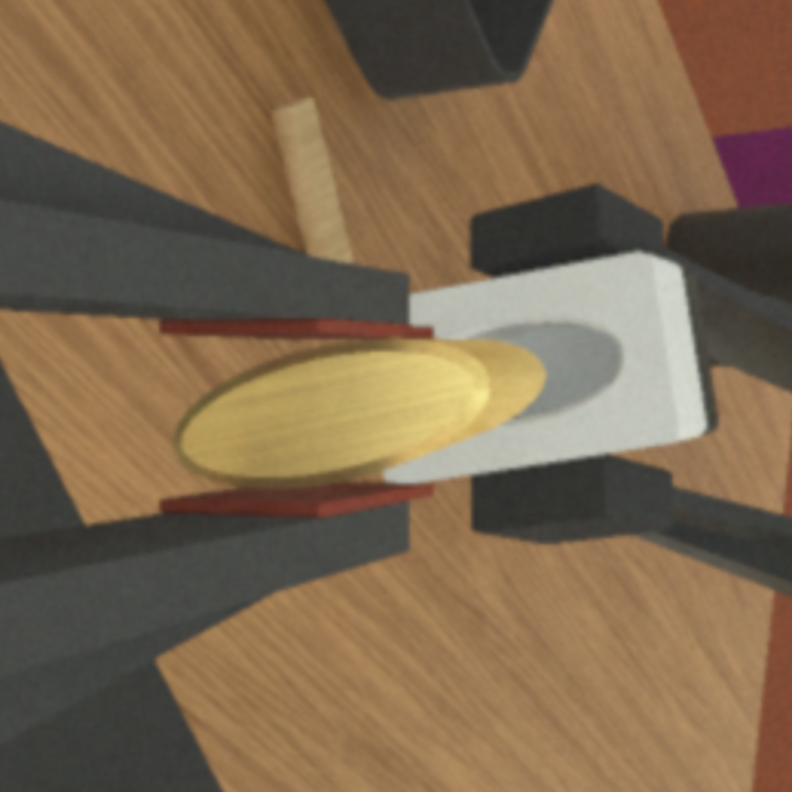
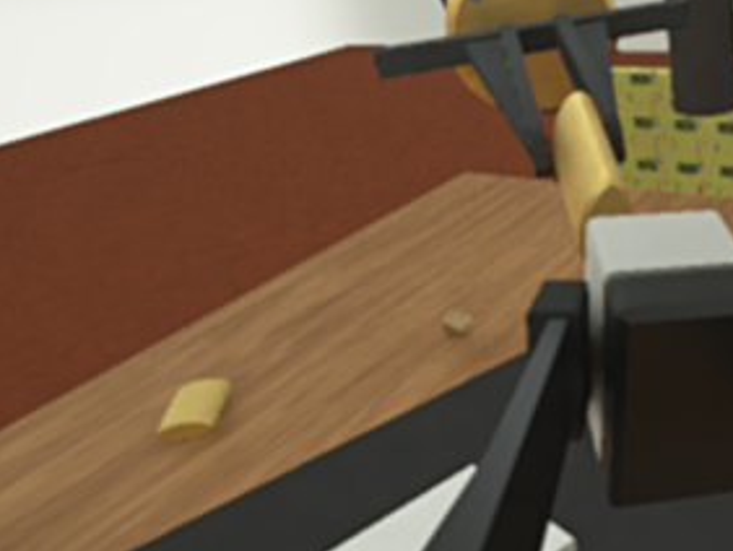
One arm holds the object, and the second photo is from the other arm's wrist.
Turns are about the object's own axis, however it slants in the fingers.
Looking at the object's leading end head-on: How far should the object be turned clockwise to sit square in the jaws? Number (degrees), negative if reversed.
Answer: -12
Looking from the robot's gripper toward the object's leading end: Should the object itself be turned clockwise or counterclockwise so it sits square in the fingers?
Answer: clockwise
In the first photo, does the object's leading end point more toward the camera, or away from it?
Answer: away
